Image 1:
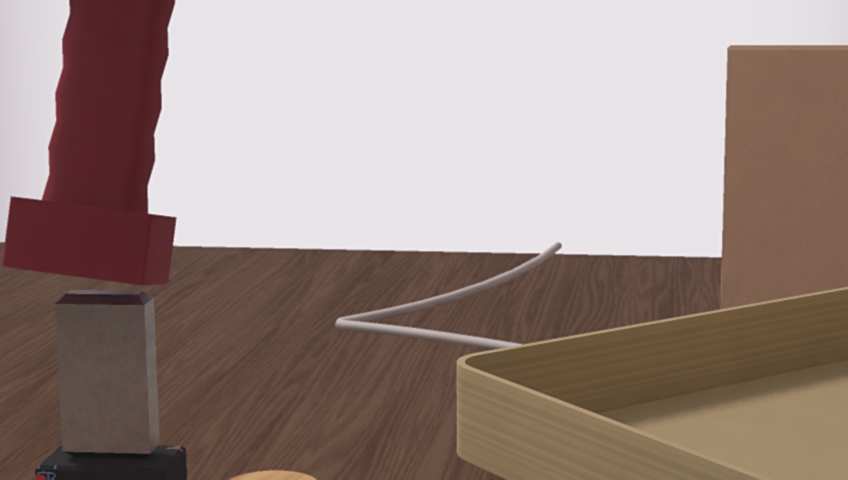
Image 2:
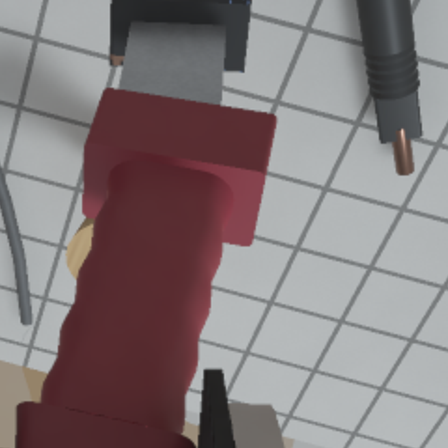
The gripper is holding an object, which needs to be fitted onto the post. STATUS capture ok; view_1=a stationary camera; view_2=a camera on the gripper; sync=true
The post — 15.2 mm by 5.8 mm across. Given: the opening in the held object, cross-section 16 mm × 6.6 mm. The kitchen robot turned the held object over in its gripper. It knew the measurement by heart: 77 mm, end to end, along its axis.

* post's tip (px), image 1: (104,292)
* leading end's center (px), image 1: (86,275)
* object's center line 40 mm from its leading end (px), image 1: (116,38)
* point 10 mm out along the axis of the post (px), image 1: (101,233)
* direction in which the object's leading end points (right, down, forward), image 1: [-0.13, 0.99, 0.00]
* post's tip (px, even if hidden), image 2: (166,127)
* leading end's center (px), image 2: (185,138)
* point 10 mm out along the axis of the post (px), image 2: (161,165)
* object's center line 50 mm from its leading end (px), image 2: (107,427)
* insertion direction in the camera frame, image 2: [0.18, -0.64, 0.74]
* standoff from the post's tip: 2.8 mm
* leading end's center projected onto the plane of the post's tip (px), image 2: (186,127)
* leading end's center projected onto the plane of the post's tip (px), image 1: (87,292)

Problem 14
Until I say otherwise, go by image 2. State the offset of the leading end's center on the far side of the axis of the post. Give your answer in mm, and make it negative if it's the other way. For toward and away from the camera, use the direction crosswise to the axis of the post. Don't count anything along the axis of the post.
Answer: -0.3

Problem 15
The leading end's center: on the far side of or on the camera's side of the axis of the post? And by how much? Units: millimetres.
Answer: camera's side, 0.3 mm

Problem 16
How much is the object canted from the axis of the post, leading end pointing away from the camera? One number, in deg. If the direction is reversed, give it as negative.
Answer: -11.6

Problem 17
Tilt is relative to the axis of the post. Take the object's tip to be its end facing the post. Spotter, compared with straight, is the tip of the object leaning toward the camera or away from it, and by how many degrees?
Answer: Toward the camera, 11.6°

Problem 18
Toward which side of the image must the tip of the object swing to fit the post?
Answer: Left

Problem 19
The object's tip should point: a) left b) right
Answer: a

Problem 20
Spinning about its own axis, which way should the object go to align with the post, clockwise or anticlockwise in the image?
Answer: It should go anticlockwise.

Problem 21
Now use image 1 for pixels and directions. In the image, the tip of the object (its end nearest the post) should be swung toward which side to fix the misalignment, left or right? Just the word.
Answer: right
